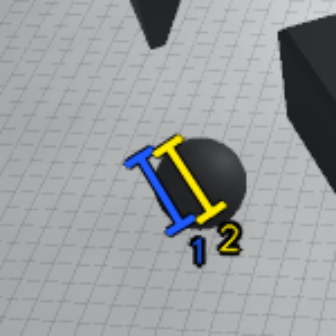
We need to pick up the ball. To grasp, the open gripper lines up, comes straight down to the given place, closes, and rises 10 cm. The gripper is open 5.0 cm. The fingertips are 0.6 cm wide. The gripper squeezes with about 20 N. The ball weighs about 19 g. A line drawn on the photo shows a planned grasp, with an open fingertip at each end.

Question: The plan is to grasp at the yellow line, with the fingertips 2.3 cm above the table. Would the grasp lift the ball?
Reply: Yes
